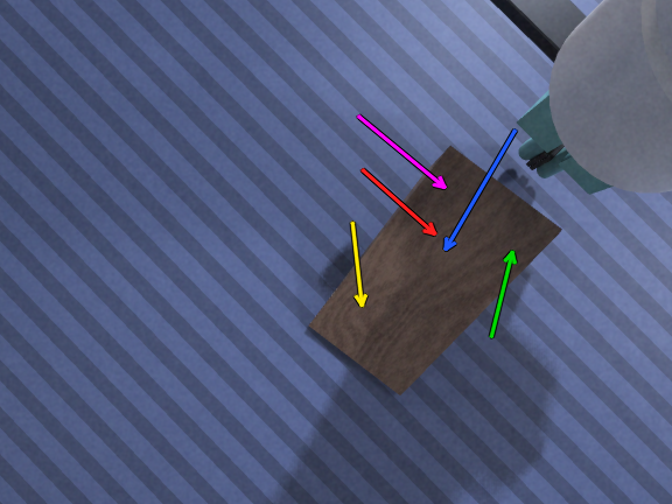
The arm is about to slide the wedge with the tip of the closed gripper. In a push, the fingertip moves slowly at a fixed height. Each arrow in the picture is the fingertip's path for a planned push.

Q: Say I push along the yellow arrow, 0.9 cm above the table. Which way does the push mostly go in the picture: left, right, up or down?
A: down

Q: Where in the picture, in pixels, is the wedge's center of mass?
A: (436, 258)

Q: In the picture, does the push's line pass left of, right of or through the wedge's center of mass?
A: Left of it

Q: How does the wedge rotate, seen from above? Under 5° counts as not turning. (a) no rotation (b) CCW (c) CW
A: b
